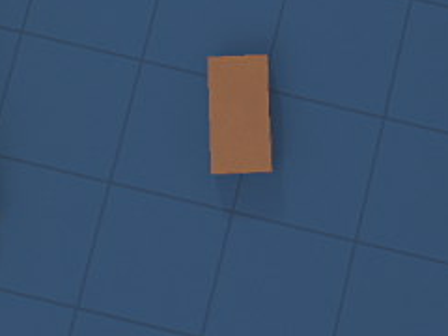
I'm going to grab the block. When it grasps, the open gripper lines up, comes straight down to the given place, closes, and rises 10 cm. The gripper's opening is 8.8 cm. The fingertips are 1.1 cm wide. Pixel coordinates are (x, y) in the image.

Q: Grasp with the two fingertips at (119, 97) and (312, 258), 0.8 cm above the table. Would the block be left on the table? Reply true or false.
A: true
